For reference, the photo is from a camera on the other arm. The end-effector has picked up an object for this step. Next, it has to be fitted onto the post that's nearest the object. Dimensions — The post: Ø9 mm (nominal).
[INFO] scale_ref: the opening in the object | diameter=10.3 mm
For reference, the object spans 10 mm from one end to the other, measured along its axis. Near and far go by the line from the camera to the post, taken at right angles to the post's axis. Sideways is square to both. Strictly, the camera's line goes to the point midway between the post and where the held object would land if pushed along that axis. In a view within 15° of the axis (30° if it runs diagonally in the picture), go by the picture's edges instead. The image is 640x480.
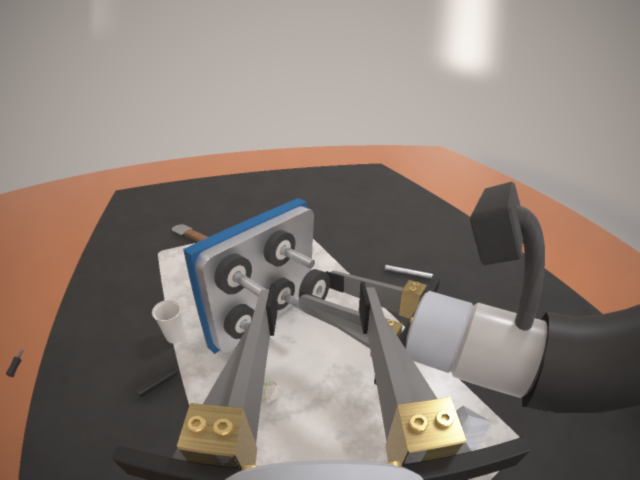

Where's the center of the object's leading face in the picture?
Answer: (310, 287)
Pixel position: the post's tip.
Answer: (312, 264)
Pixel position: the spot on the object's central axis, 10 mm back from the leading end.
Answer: (318, 290)
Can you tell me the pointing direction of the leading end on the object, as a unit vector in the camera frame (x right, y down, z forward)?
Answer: [-0.83, -0.22, 0.52]
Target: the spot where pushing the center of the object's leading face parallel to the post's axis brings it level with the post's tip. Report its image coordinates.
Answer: (304, 284)
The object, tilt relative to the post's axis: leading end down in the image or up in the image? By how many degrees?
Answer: 7 degrees down
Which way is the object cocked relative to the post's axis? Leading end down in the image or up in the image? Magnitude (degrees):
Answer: 7 degrees down
